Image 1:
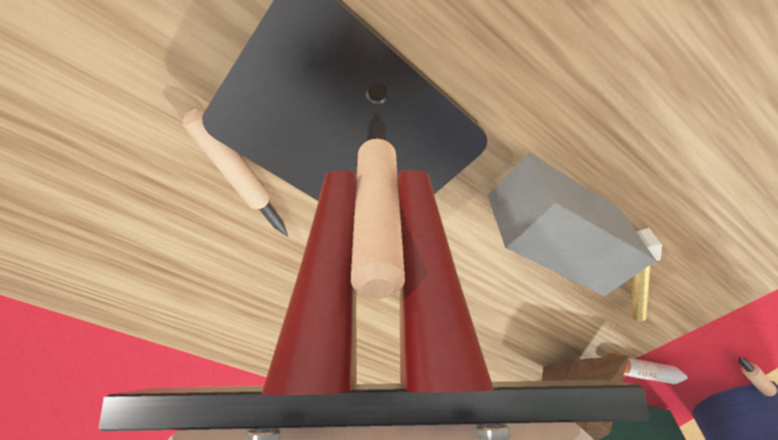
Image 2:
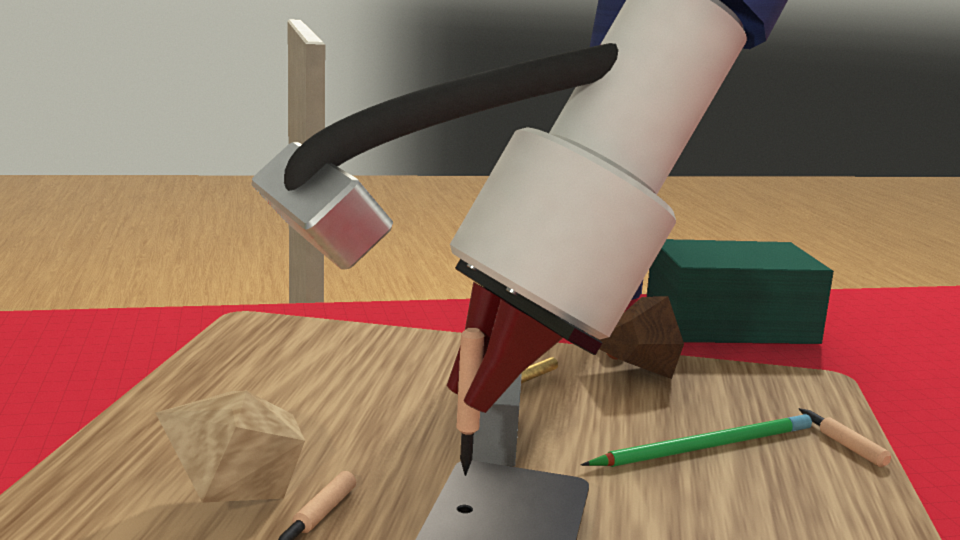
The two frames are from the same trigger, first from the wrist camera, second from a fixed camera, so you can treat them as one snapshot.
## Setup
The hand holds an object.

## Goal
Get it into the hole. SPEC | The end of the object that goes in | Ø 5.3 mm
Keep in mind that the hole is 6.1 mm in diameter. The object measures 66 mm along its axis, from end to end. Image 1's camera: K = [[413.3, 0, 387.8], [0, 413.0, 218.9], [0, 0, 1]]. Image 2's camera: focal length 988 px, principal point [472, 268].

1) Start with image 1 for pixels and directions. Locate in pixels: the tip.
[376, 114]

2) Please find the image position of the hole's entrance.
[377, 93]

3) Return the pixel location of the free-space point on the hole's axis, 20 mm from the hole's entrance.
[377, 122]

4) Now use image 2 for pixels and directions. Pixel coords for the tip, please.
[465, 475]

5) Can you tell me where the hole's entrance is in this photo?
[464, 509]

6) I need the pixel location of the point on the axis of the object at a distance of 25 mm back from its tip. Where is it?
[468, 422]

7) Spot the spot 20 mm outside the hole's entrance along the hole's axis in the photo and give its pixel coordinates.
[467, 467]

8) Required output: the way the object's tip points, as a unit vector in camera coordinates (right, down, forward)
[-0.05, 0.96, 0.29]

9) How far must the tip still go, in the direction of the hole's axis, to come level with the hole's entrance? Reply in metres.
0.016 m

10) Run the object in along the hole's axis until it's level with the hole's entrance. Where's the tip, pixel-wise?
[463, 509]

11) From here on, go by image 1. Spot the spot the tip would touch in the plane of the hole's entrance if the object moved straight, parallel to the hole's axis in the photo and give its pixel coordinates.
[376, 91]

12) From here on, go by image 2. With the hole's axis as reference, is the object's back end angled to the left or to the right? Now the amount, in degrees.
0°

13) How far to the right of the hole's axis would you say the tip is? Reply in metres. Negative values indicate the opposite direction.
-0.001

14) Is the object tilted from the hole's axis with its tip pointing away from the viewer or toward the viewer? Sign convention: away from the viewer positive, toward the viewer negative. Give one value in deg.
0

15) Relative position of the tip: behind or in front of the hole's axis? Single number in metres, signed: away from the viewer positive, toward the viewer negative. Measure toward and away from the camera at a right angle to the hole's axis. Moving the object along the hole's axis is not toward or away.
-0.001

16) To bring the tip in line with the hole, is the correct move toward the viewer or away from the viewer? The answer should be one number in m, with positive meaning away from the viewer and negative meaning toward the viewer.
0.001

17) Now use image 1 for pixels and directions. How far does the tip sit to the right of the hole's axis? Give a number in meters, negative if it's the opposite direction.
0.000
